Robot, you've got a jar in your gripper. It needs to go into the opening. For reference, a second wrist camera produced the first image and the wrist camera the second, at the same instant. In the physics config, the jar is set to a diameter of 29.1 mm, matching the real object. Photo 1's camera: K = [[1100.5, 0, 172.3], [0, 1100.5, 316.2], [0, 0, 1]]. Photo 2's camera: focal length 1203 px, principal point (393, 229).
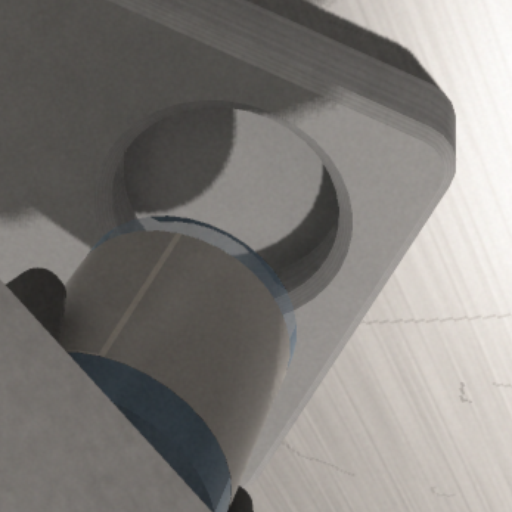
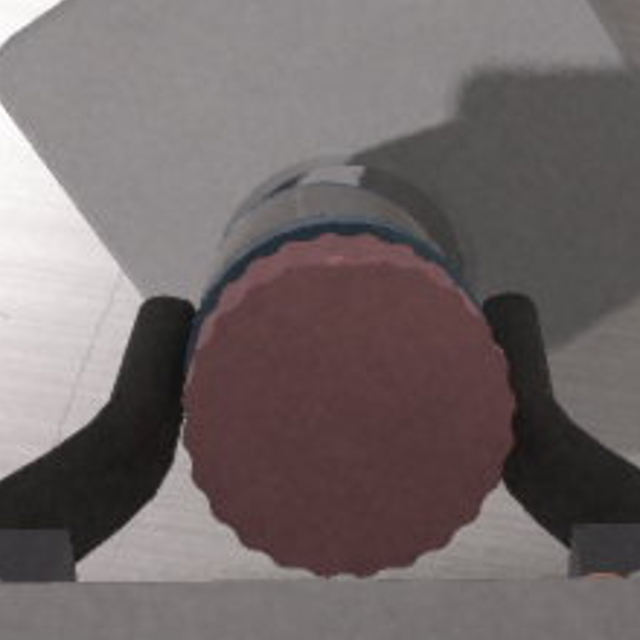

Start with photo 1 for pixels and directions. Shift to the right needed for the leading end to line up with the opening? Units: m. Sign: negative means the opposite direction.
+0.0005
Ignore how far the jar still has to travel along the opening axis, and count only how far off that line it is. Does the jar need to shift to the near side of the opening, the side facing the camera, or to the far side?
near
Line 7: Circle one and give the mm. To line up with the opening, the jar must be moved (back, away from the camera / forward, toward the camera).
Forward, toward the camera, 3.7 mm
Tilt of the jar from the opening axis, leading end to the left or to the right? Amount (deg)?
Right, 8 deg
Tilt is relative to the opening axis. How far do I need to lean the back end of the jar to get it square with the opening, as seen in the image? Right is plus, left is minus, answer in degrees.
8°
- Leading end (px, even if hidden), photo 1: (190, 305)
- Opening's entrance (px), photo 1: (220, 219)
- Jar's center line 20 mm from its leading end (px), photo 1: (134, 404)
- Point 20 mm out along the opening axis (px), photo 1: (194, 305)
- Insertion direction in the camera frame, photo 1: [0.19, -0.60, 0.77]
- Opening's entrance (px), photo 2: (347, 283)
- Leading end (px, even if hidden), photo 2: (326, 298)
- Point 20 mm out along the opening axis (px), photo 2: (341, 334)
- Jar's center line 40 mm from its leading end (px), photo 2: (344, 390)
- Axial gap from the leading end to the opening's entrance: 0.0157 m
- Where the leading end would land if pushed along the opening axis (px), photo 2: (332, 261)
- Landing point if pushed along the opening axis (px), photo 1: (211, 239)
